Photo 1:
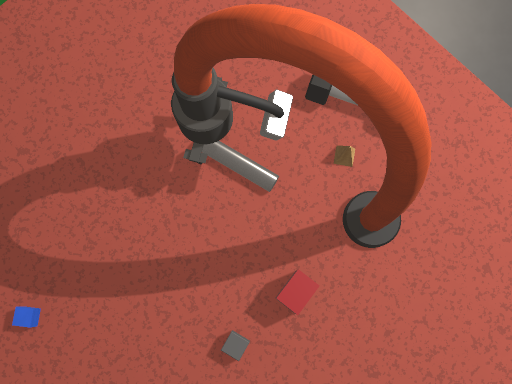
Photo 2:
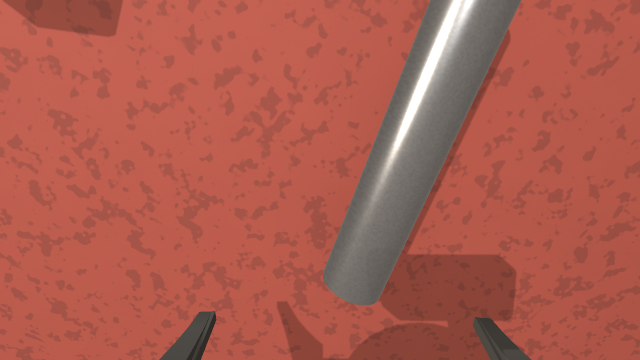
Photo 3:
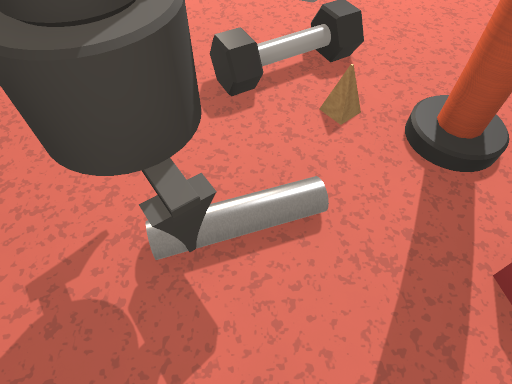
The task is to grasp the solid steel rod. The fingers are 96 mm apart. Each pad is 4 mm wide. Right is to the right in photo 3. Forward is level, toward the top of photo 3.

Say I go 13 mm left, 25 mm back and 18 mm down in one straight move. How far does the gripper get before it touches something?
All the way
